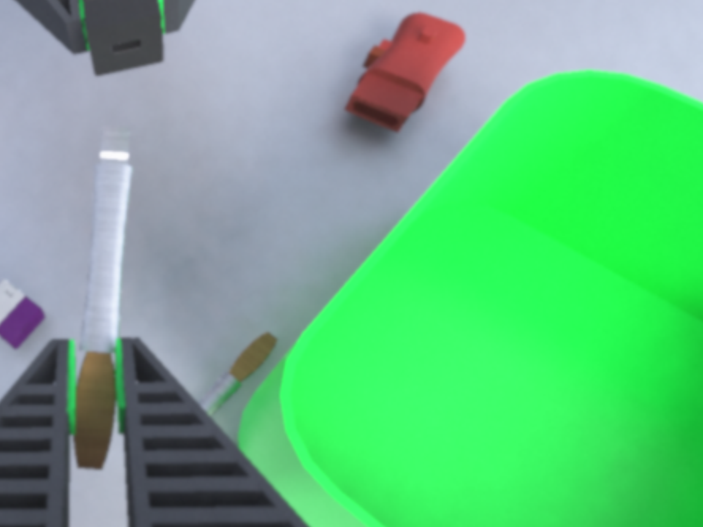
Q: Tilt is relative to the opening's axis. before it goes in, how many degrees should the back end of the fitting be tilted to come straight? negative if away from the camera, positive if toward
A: +14°

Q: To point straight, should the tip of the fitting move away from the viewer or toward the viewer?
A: away

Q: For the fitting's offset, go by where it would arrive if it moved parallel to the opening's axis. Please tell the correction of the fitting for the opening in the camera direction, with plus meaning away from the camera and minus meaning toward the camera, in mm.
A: +1.7 mm

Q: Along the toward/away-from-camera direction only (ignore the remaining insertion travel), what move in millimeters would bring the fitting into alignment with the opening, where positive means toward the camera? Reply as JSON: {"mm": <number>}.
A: {"mm": -1.7}

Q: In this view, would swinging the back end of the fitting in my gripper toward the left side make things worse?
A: Yes

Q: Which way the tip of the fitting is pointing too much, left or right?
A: It points too much to the right.

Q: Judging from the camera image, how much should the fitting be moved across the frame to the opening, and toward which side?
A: 4.8 mm toward the right

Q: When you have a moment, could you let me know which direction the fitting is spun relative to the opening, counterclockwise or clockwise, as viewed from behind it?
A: Clockwise

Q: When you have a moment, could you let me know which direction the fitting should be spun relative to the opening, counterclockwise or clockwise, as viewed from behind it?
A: Counterclockwise

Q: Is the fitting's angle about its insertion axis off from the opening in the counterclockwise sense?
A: No.
